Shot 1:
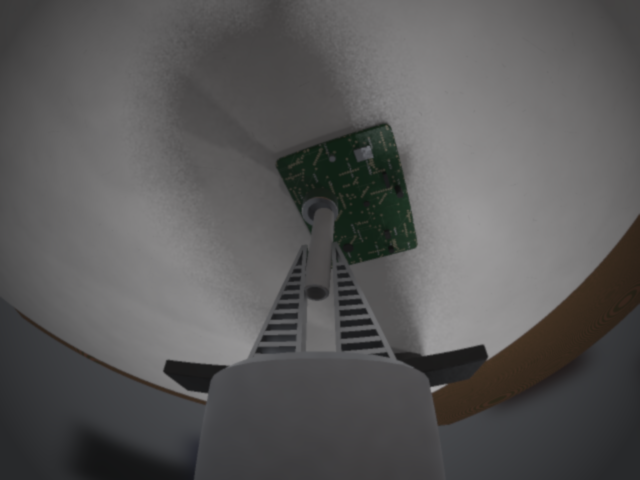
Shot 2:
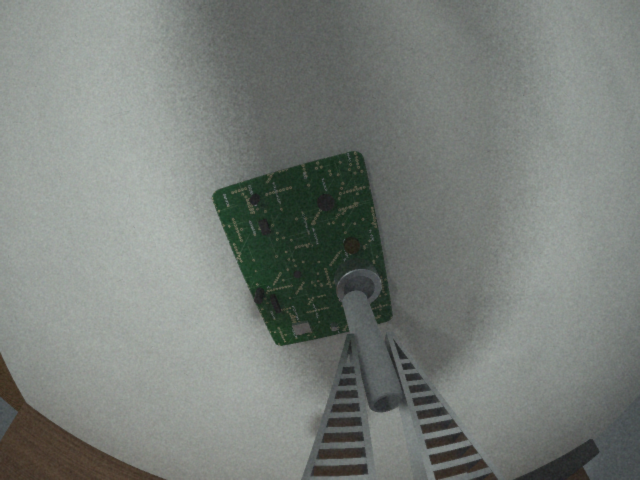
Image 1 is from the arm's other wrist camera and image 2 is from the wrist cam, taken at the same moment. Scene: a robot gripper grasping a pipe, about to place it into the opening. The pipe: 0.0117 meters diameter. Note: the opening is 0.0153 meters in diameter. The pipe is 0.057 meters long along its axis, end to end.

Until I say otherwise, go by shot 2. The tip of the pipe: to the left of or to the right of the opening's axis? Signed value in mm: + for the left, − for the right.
3.6

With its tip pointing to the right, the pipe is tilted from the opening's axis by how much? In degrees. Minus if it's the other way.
-2

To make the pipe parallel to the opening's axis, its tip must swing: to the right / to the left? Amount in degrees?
2° right

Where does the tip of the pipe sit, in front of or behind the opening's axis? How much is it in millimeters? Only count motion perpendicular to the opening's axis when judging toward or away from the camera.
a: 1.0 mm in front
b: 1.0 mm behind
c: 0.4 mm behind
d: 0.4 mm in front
b

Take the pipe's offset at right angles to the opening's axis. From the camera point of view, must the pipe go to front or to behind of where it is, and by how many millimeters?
To front, 1.0 mm

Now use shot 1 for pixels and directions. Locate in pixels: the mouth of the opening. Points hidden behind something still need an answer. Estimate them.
(319, 212)

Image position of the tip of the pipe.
(324, 216)

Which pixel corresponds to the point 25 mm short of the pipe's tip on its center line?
(321, 244)

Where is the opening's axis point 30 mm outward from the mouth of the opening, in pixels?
(317, 245)

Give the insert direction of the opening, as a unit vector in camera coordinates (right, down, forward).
[0.04, -0.65, 0.76]

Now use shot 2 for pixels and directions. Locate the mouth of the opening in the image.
(359, 289)

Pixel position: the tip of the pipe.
(354, 301)

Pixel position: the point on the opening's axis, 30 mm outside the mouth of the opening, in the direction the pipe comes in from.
(371, 330)

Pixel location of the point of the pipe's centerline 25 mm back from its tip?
(366, 337)

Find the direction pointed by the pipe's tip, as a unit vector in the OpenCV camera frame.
[-0.08, -0.38, 0.92]

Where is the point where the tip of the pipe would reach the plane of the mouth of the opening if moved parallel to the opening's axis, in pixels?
(352, 293)

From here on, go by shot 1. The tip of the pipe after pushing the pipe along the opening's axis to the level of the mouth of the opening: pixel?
(324, 209)

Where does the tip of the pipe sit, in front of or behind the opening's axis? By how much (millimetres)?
2.4 mm in front

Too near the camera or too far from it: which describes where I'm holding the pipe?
Too near the camera.
